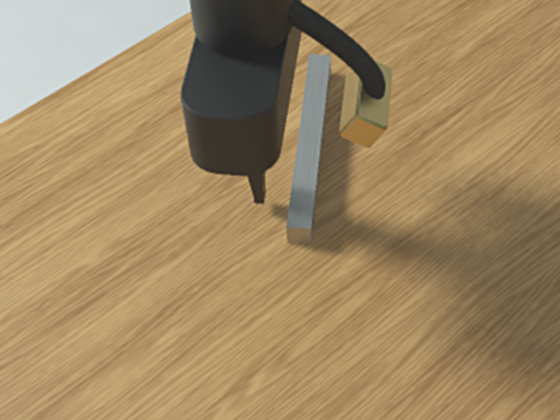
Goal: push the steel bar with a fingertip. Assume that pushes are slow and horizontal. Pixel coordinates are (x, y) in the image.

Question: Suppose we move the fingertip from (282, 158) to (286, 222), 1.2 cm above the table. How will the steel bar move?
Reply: It slides along with almost no turn.
